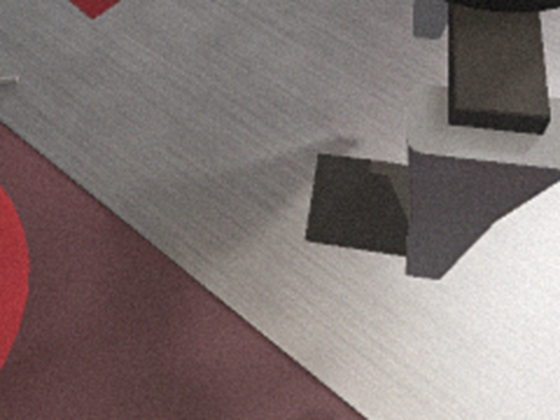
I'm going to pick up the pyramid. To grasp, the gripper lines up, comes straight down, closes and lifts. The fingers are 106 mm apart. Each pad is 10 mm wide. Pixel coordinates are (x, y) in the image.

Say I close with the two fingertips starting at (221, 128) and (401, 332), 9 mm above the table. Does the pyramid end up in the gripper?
No
